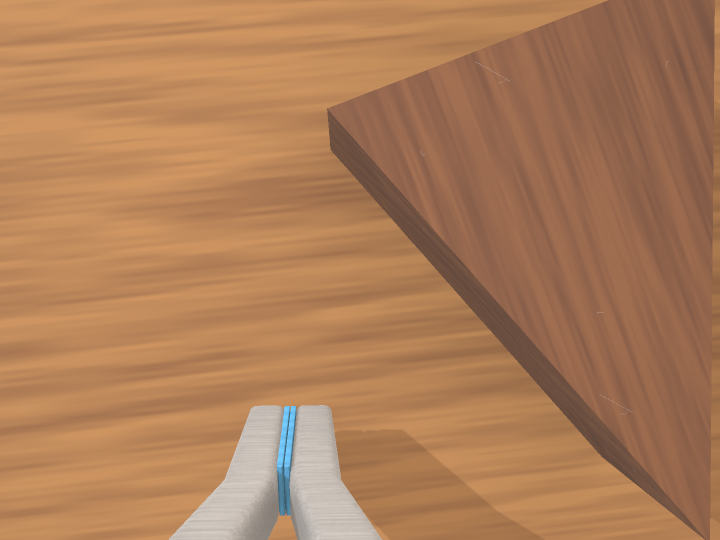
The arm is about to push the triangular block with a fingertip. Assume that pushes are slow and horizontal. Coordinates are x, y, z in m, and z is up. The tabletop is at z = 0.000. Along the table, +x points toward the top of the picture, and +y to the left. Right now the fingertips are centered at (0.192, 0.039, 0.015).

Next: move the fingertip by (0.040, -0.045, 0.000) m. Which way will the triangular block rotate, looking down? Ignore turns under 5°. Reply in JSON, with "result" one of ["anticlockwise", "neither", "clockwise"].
{"result": "neither"}

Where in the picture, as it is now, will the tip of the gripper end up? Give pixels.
(509, 234)
